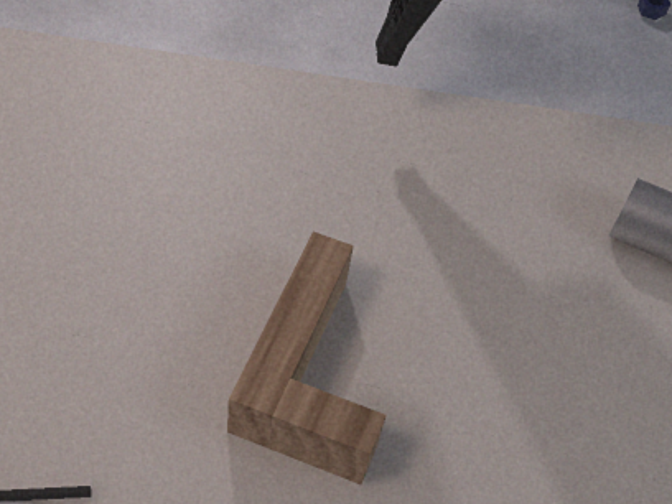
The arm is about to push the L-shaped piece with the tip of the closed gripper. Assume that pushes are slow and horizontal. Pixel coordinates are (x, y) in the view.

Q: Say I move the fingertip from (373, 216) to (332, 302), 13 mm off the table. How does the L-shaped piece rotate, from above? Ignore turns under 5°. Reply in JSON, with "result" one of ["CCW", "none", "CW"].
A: {"result": "none"}
